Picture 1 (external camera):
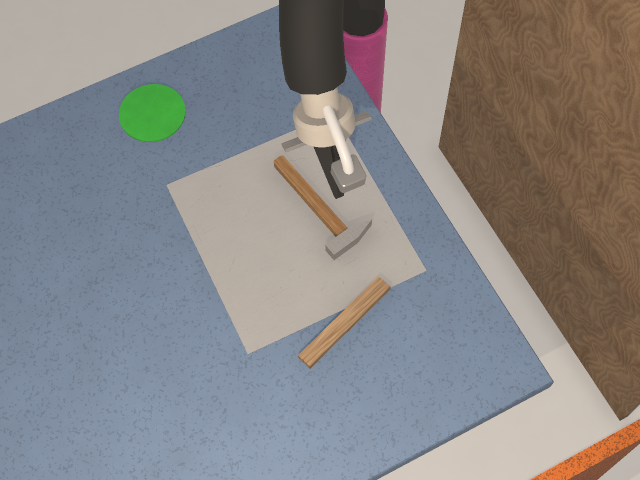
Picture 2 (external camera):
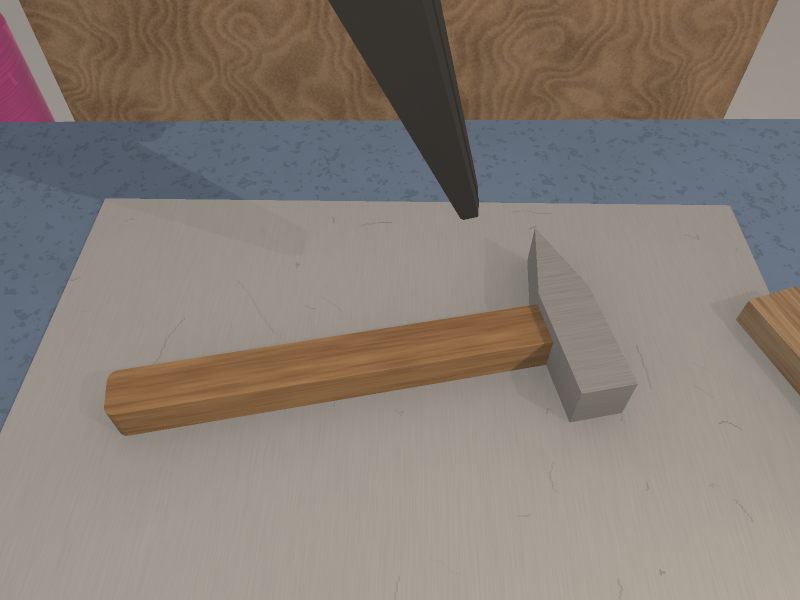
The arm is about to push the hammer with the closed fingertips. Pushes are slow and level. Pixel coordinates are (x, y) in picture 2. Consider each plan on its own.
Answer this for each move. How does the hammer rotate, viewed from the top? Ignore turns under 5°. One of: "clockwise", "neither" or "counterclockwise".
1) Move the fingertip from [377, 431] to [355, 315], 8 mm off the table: clockwise
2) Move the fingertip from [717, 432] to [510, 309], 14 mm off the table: clockwise
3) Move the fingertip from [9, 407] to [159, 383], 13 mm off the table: neither
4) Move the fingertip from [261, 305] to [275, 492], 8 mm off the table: counterclockwise
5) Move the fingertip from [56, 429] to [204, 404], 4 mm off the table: neither
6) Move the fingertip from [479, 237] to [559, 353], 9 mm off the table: neither
